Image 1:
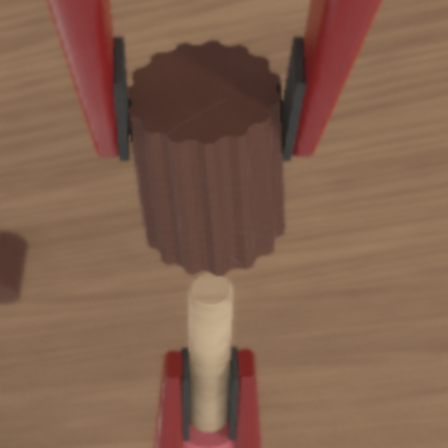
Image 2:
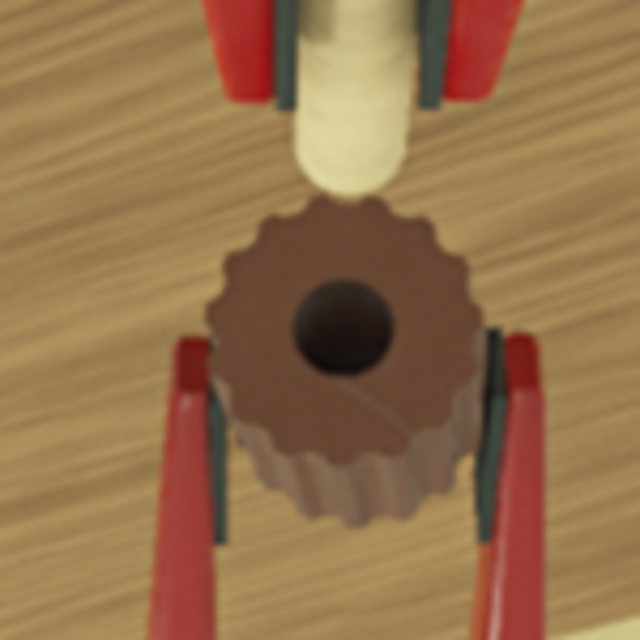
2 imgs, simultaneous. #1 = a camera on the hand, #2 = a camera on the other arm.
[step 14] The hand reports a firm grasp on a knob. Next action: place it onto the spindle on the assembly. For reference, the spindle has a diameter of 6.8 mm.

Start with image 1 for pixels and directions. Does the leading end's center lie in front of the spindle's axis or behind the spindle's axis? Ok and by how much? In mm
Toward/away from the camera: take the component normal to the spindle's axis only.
in front, 3.8 mm
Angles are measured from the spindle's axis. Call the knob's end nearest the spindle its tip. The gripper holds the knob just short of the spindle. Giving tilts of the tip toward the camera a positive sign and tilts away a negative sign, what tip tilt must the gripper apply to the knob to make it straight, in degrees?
-6°
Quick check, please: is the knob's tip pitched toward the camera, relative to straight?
Yes
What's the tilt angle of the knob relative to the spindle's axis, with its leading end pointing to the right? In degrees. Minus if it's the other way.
+4
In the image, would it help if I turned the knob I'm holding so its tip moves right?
No
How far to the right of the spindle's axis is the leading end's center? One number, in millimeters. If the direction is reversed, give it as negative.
+0.3
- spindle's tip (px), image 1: [211, 288]
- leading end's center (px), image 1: [214, 222]
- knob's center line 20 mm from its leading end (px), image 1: [205, 112]
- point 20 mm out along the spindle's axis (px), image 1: [212, 208]
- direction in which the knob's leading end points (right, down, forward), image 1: [0.05, 0.71, 0.70]
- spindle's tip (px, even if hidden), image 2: [350, 146]
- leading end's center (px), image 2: [343, 328]
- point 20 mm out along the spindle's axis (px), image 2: [345, 266]
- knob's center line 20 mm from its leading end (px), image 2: [357, 393]
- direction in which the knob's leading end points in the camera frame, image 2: [-0.07, -0.31, -0.95]
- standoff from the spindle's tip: 21.9 mm
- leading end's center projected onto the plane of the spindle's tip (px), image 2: [349, 203]
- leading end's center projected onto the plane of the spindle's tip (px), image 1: [212, 310]
